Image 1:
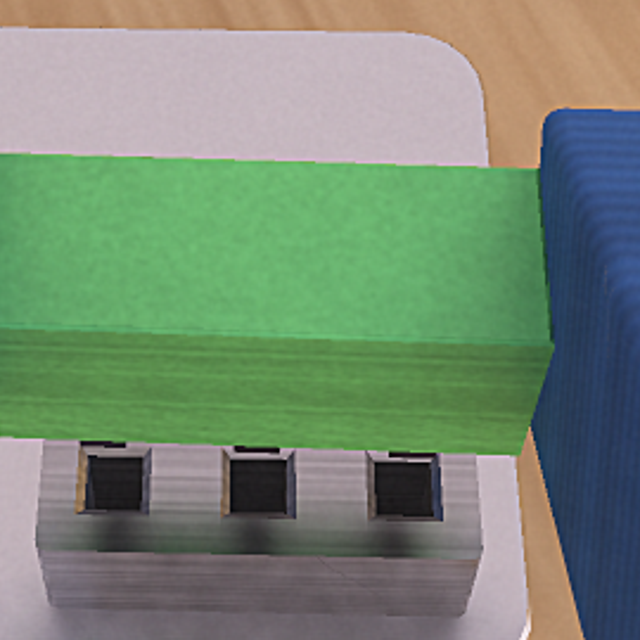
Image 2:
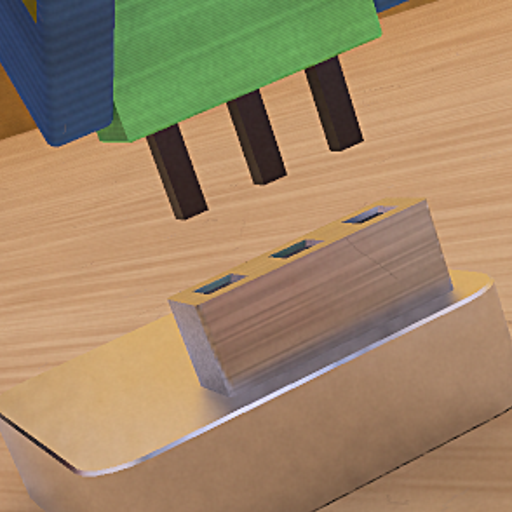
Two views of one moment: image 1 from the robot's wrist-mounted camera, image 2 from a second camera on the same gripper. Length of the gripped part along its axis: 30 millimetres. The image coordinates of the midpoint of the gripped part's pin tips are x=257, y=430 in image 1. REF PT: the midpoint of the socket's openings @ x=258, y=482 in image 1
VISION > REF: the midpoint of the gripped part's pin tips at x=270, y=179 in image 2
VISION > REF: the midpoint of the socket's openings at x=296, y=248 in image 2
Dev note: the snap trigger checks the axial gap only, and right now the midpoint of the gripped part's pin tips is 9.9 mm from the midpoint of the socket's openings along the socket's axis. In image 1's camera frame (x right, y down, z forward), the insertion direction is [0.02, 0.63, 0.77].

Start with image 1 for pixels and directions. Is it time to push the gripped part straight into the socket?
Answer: Yes. It's lined up and straight, so guide it straight in.
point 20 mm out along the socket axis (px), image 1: x=261, y=372
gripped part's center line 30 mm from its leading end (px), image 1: x=262, y=245
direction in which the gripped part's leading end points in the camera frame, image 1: [0.02, 0.61, 0.79]
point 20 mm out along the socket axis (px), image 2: x=246, y=106
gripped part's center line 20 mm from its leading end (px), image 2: x=220, y=31
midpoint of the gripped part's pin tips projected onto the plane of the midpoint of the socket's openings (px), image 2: x=294, y=249
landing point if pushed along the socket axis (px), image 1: x=256, y=482
